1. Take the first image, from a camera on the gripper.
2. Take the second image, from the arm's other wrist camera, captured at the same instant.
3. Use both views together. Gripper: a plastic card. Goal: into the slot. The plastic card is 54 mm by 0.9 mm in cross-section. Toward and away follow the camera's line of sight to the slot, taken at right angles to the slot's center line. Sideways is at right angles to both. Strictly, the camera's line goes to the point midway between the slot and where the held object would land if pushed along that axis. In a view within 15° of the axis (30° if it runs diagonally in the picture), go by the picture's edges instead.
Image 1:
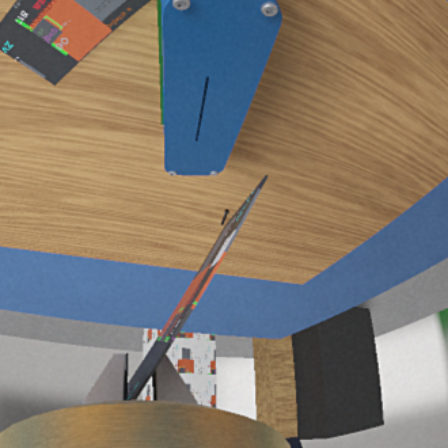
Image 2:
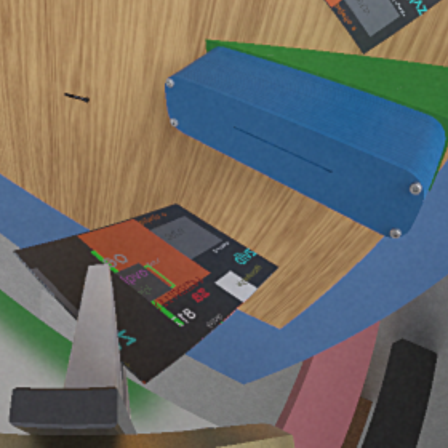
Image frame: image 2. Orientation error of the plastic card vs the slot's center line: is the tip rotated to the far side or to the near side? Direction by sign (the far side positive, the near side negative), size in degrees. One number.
+31
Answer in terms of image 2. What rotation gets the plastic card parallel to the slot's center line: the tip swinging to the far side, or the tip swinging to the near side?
near side
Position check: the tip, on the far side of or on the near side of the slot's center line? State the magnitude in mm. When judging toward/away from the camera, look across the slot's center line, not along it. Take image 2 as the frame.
11.6 mm to the far side
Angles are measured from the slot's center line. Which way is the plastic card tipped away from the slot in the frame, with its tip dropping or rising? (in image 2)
dropping
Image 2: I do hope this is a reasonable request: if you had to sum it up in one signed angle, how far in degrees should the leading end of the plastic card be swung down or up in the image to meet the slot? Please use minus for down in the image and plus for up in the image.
+7°
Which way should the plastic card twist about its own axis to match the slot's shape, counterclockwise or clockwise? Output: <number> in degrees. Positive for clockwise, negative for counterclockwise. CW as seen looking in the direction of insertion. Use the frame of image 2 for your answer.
-4
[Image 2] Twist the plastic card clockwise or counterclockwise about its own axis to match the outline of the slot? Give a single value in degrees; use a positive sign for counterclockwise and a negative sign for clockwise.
+4
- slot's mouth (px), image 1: (201, 113)
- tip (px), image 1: (243, 204)
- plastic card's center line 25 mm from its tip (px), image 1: (214, 255)
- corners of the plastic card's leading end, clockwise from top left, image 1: (264, 175), (267, 177), (227, 225), (225, 224)
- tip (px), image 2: (225, 234)
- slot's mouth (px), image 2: (280, 148)
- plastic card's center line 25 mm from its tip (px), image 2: (195, 252)
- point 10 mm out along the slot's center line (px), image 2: (269, 160)
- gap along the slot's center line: 44.2 mm
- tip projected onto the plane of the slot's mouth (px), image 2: (283, 174)
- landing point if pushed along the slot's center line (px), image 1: (234, 111)
